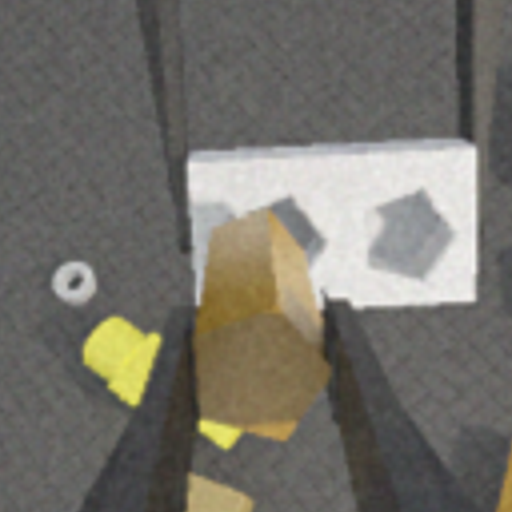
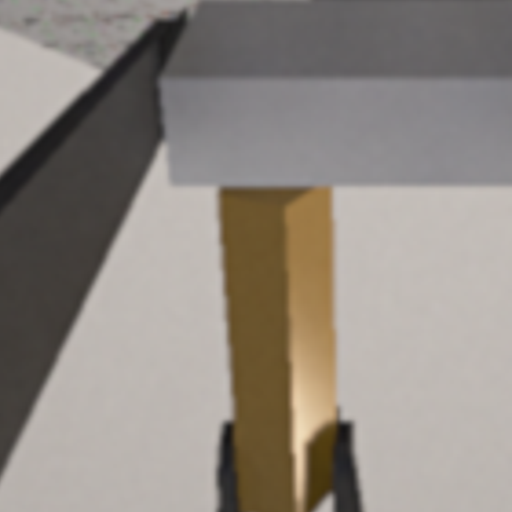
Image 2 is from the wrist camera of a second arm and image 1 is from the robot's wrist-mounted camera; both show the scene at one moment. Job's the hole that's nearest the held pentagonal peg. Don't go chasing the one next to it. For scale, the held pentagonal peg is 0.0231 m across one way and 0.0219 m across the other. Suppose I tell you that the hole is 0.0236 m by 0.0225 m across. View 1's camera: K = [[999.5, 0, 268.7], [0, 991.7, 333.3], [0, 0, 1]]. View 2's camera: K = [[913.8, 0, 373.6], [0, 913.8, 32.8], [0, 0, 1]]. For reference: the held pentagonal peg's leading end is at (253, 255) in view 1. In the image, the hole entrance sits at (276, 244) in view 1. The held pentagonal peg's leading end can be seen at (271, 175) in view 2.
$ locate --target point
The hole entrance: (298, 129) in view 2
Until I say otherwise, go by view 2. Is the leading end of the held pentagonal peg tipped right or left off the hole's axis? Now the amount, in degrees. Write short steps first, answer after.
Leading end at (271, 175)
50 mm back along its center line: (280, 373)
If it were straight, that would be at (281, 373)
The difference has a component of 0.6 px left
At about 4.6 px/mm, that's 0.6 / 4.6 = 0.1 mm
Its tail end leans asin(0.1 / 50) = 0° that way
Answer: 0°
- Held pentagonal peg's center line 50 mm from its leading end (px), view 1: (256, 315)
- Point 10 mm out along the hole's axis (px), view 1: (277, 254)
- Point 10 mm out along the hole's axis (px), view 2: (300, 174)
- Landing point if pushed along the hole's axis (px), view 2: (269, 129)
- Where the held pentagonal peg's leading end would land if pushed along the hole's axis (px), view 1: (253, 245)

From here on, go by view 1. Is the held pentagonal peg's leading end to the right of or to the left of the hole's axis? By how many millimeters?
Left, 5.6 mm

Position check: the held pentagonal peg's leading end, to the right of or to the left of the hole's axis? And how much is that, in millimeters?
Left, 5.6 mm

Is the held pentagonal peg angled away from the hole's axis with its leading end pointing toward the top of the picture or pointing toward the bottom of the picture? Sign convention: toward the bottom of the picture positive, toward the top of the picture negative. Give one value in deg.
0
